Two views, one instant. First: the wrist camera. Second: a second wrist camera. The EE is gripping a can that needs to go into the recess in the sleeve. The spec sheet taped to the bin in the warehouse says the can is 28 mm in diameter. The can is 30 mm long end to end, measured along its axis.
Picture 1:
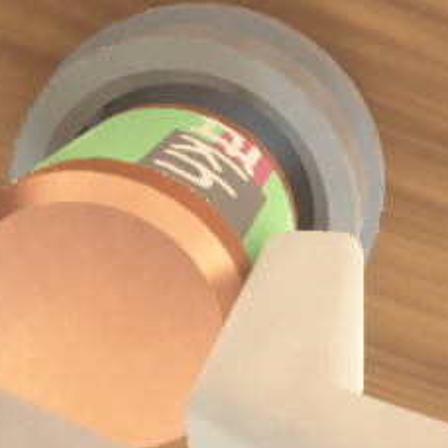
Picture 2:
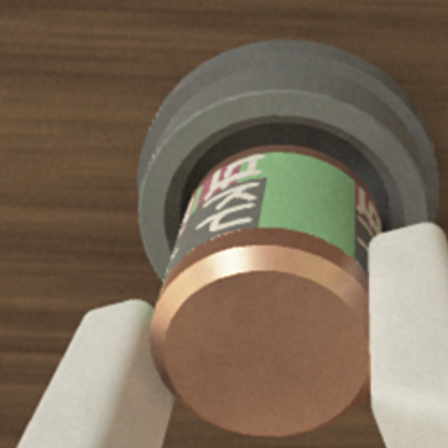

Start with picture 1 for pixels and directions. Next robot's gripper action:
It's lined up and straight, so push it straight in.
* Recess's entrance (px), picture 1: [183, 213]
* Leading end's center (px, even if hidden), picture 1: [182, 214]
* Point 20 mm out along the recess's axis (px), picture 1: [128, 281]
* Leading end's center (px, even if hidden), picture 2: [284, 225]
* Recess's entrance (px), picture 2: [284, 225]
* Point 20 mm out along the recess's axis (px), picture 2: [273, 305]
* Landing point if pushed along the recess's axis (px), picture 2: [284, 225]
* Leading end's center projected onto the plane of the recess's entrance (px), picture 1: [183, 213]
